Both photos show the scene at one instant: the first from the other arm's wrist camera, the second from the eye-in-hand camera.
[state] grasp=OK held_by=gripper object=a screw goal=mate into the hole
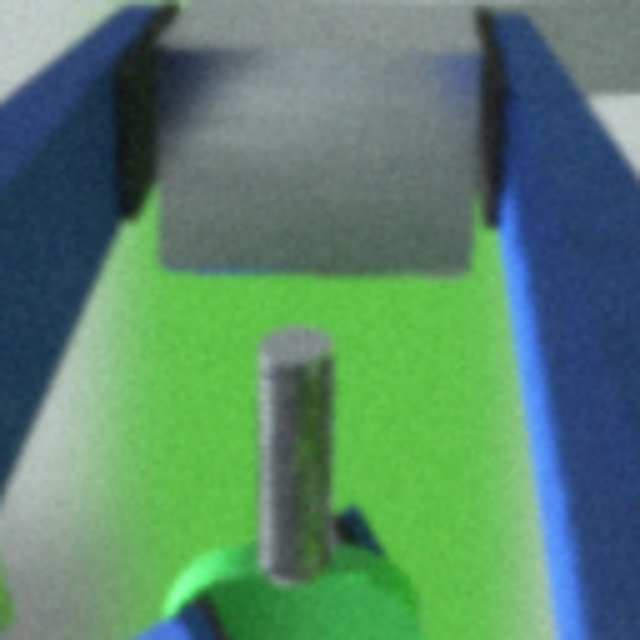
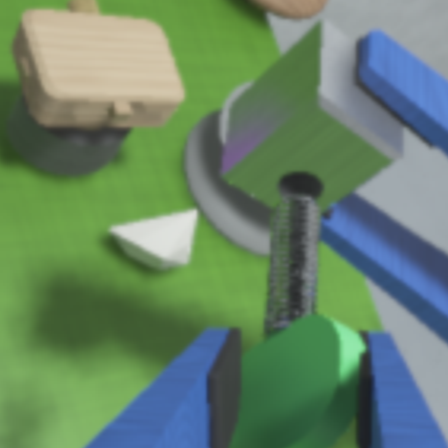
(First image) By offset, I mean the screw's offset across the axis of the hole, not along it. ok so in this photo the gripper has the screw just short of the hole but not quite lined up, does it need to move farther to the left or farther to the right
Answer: farther to the right

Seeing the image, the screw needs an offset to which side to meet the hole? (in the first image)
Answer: The right

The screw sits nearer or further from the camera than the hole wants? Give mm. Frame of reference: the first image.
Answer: Further, 8.2 mm.
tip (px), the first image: (296, 342)
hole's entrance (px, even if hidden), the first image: (368, 242)
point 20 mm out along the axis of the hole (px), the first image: (364, 396)
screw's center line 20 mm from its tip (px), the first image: (295, 483)
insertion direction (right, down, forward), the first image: [0.03, -0.97, -0.22]
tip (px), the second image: (296, 210)
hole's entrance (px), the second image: (300, 187)
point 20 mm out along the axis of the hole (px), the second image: (296, 256)
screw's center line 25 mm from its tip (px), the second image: (290, 310)
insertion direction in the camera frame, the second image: [0.02, -0.84, 0.54]
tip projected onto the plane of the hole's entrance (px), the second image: (300, 149)
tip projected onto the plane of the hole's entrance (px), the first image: (297, 214)
